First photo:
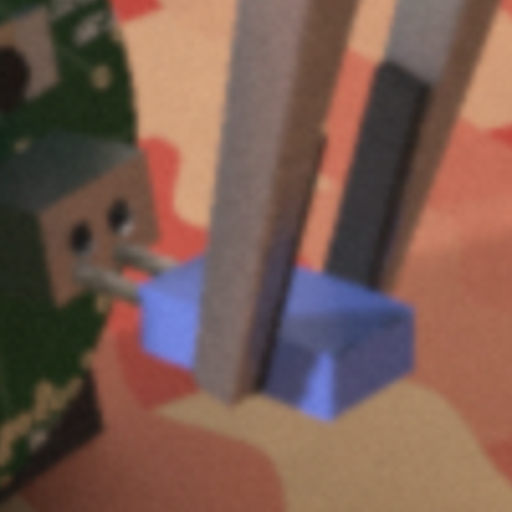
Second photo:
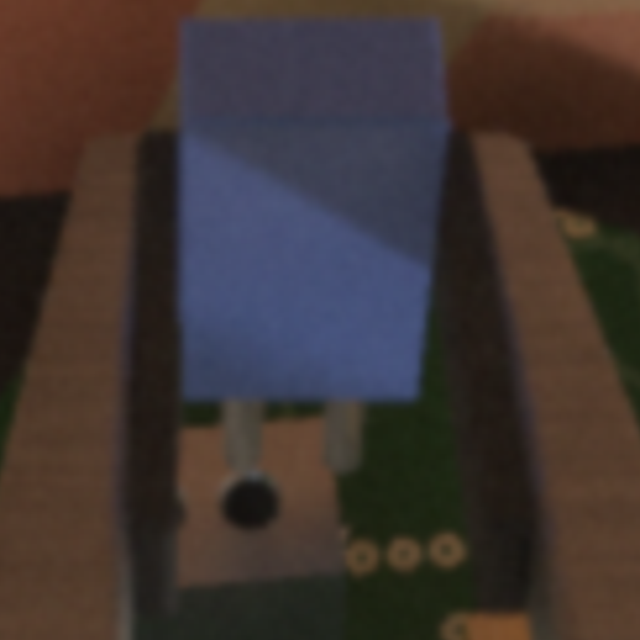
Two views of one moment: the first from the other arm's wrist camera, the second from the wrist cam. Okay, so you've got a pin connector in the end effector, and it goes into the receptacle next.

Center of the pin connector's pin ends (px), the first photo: [99, 262]
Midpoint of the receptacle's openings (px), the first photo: [102, 227]
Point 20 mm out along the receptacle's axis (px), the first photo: [282, 272]
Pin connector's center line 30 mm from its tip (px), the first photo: [375, 364]
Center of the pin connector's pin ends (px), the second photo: [291, 456]
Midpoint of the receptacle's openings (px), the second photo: [203, 504]
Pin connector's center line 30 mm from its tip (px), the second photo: [312, 68]
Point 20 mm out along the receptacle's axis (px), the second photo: [190, 303]
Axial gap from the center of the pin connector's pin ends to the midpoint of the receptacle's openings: 4 mm
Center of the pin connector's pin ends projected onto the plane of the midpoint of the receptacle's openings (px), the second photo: [291, 489]
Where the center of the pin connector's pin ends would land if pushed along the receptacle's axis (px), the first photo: [66, 254]
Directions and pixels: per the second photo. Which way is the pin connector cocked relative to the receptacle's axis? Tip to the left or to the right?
Left
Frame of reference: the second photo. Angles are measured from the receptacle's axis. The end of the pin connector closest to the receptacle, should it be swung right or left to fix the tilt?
It should be swung right.
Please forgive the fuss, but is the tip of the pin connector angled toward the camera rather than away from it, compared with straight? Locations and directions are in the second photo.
Yes
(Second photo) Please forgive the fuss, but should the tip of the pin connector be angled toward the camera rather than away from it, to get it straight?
No
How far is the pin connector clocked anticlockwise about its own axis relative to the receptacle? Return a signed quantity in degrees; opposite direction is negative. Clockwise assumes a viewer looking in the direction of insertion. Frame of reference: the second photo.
-4
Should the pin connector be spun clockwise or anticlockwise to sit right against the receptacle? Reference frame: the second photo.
anticlockwise
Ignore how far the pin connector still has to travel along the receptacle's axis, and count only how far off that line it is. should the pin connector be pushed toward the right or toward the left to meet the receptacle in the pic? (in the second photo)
toward the left
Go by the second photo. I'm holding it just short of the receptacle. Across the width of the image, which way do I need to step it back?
To the left.
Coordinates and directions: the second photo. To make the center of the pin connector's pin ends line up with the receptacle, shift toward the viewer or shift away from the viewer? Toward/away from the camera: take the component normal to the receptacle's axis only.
Toward
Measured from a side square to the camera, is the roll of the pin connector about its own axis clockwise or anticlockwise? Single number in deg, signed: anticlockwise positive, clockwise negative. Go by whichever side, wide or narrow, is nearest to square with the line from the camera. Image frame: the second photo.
+4
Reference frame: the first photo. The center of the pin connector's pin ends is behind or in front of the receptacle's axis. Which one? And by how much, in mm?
In front, 4 mm
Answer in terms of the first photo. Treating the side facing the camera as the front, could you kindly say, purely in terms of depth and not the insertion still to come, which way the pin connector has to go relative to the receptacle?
Toward the back
